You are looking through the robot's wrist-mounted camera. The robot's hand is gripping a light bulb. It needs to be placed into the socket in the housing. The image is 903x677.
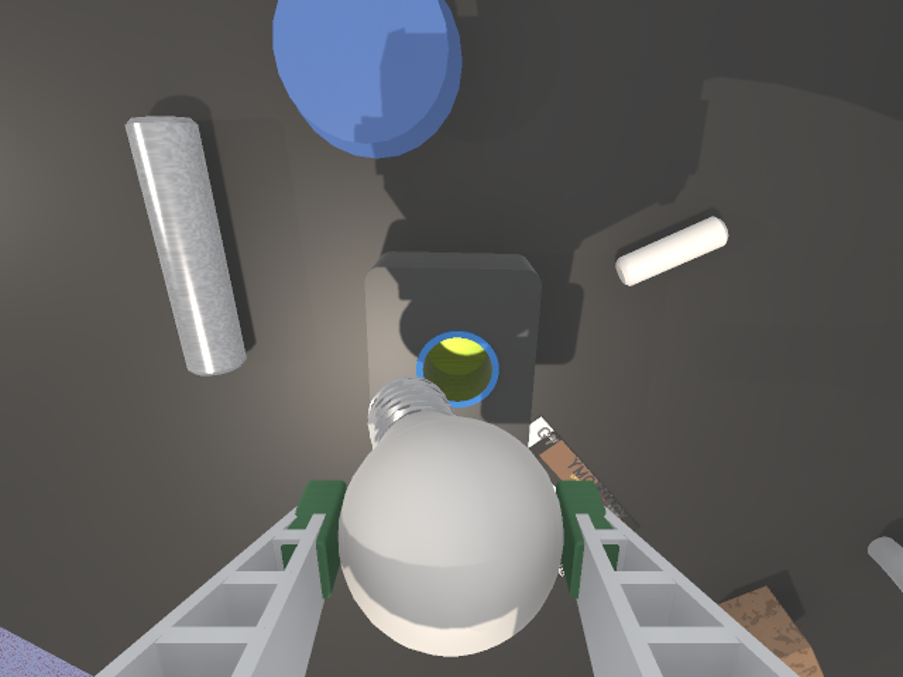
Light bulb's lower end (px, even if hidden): (407, 412)
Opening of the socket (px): (457, 370)
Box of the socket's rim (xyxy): [423, 338, 492, 401]
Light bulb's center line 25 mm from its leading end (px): (423, 453)
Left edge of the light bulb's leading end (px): (369, 413)
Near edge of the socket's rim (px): (461, 338)
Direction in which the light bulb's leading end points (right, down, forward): [-0.26, -0.33, 0.91]
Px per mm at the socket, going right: 2.6
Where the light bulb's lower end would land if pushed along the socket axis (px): (416, 368)
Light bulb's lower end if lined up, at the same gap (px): (457, 414)
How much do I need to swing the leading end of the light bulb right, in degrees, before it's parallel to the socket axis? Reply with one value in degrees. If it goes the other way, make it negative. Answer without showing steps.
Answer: 15
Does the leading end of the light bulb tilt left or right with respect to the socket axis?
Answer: Left
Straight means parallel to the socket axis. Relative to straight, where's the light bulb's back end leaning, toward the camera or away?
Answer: It's leaning toward the camera.
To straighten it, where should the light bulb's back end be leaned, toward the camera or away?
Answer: It should be leaned away from the camera.
